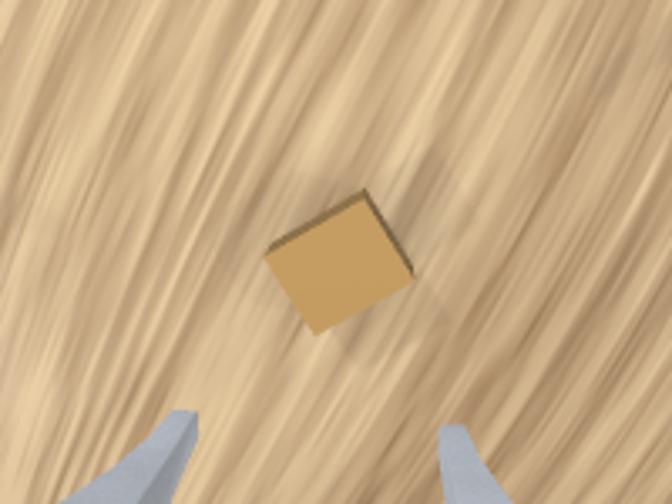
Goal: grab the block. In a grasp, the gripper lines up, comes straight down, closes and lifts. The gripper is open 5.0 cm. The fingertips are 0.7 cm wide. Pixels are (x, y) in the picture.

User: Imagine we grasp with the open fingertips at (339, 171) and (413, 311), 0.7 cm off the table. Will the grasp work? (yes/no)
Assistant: yes
